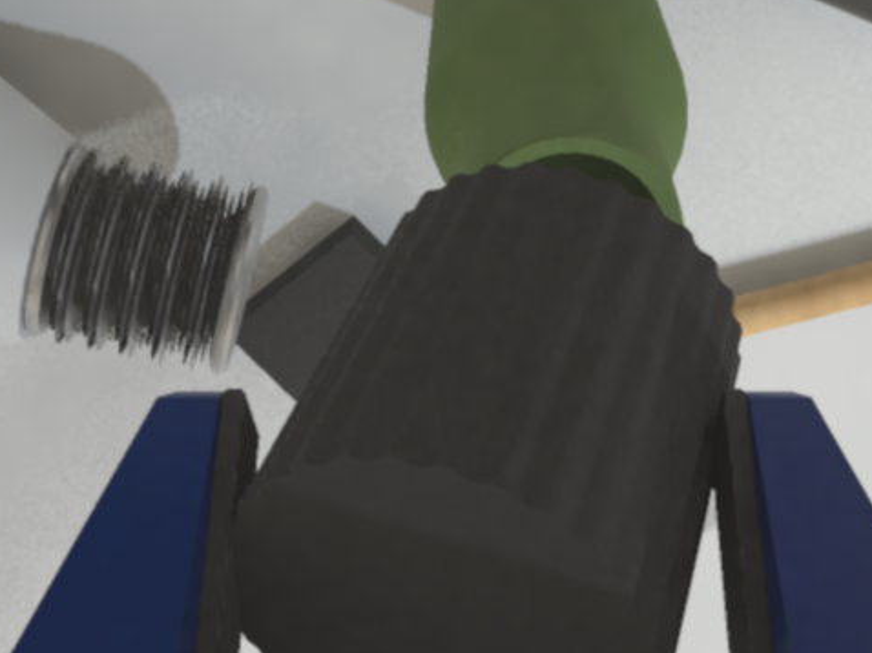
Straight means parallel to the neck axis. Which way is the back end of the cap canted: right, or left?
It's canted left.
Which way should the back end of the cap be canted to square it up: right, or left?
It should be canted right.
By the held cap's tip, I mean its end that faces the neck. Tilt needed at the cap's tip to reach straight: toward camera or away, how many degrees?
Away, 10°
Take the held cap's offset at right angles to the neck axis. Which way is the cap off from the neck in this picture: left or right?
left
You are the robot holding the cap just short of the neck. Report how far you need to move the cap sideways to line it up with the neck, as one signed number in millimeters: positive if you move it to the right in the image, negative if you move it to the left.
+1.7 mm
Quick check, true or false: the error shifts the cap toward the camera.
True
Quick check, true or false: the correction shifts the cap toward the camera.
False
